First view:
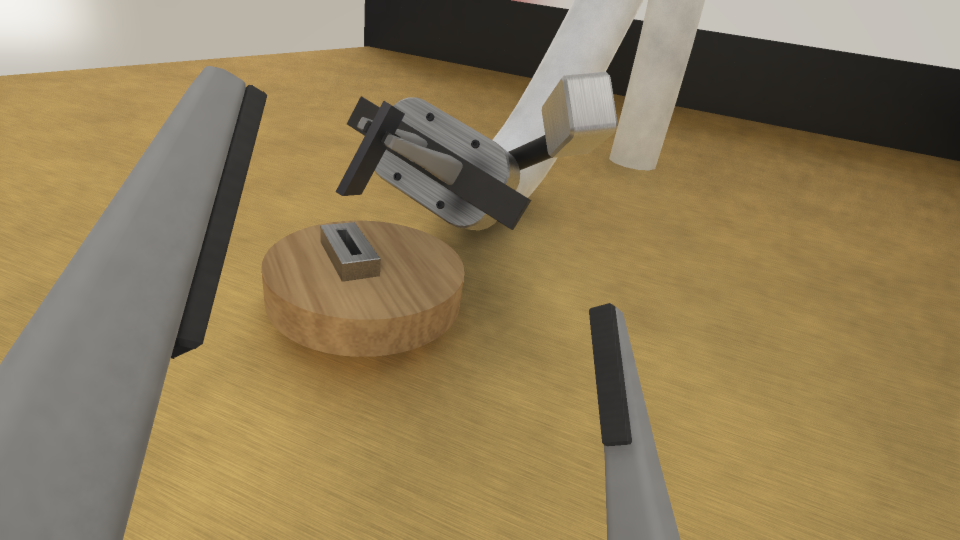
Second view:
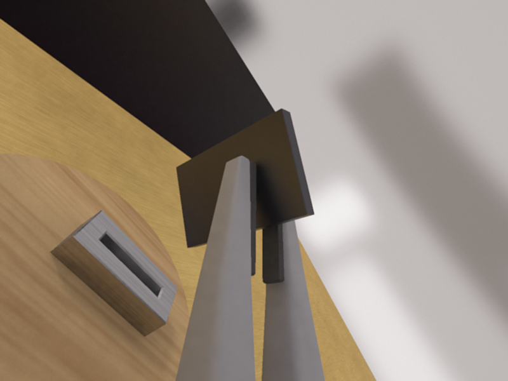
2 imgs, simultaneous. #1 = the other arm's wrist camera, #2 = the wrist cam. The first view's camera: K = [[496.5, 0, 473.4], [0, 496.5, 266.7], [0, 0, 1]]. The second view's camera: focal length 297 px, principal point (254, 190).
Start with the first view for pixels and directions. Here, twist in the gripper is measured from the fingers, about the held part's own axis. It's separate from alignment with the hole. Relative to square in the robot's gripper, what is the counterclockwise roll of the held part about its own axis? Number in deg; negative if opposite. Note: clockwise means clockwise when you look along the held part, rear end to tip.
17
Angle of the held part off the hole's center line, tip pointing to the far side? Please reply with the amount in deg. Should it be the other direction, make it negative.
-10
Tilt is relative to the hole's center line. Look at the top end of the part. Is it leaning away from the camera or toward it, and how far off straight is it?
Away from the camera, 10 degrees
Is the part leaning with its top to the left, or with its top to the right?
Top to the right
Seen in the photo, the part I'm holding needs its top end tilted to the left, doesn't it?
Yes
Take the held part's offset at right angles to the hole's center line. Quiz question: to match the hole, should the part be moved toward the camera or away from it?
Away from it
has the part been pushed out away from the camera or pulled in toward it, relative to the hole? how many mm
pulled in toward the camera, 7 mm
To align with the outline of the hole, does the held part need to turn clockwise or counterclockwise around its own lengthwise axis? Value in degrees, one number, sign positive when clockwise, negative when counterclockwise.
-39
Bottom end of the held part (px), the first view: (349, 193)
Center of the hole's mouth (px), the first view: (349, 240)
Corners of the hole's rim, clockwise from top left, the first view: (336, 229), (346, 228), (362, 253), (352, 254)
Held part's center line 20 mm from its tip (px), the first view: (368, 156)
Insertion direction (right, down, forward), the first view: [-0.13, 0.86, 0.48]
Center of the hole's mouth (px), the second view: (133, 265)
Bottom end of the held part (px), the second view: (185, 206)
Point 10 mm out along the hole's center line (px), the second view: (154, 251)
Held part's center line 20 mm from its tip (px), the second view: (226, 189)
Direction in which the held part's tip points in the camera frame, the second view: [-0.75, 0.29, 0.59]
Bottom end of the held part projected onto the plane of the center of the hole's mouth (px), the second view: (123, 249)
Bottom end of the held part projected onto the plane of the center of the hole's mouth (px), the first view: (348, 247)
